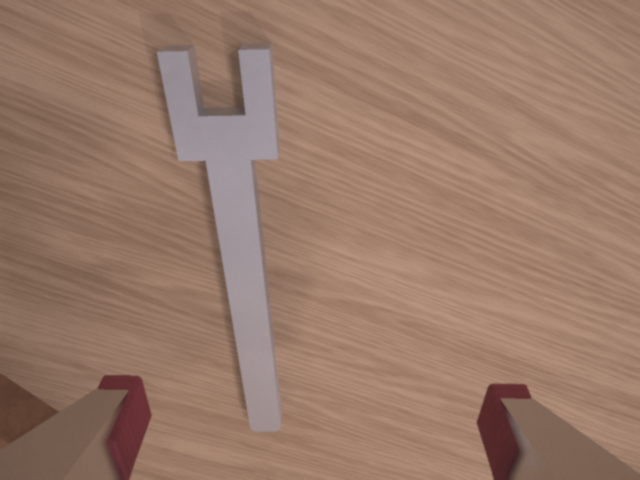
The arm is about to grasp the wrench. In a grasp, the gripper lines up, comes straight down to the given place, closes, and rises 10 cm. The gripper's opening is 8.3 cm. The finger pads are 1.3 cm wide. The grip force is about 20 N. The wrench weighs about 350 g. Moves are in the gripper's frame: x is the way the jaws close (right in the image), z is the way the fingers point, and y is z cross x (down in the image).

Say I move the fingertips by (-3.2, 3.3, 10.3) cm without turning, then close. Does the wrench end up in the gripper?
Yes
